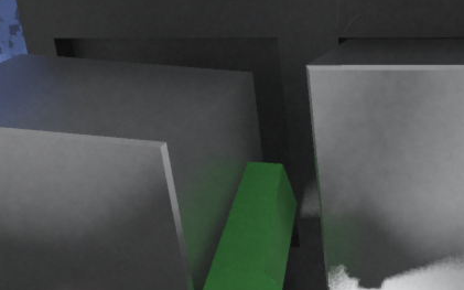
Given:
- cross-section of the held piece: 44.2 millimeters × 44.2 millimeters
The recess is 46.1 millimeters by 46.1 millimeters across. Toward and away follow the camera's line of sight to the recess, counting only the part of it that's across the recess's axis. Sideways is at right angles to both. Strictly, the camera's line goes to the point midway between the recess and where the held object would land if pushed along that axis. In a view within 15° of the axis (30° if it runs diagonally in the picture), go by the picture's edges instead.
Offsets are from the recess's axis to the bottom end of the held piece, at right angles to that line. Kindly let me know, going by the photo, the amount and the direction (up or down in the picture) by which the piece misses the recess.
Down, 1 mm
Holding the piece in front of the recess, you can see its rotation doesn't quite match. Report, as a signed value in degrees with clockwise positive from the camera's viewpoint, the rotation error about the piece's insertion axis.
+4 degrees
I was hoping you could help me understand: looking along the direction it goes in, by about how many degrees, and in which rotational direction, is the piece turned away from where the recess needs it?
4° clockwise
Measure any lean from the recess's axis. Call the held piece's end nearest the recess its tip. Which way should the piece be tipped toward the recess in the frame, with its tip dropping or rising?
dropping
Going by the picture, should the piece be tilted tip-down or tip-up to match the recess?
tip-down
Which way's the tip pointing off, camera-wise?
Toward the camera.
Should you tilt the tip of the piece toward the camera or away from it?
away
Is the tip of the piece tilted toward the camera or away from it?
toward
